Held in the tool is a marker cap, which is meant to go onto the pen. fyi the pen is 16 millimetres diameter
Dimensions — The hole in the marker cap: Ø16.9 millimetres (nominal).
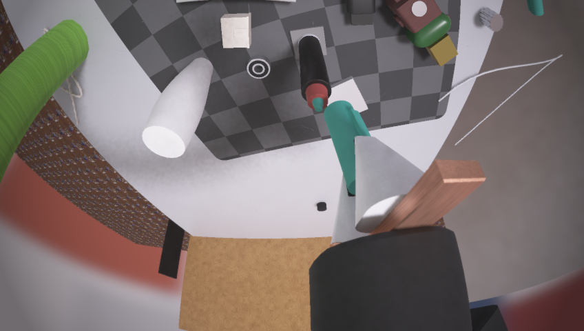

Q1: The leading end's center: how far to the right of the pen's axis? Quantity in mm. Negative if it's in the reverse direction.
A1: +12
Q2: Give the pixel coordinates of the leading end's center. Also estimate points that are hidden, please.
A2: [338, 112]
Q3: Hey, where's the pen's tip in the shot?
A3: [318, 109]
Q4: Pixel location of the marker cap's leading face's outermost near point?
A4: [336, 100]
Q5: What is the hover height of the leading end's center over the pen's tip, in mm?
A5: 3
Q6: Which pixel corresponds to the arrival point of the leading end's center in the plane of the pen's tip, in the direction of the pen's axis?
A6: [337, 109]
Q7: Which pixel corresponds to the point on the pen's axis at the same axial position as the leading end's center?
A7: [319, 111]
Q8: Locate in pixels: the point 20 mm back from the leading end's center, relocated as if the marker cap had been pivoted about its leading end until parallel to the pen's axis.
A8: [343, 134]
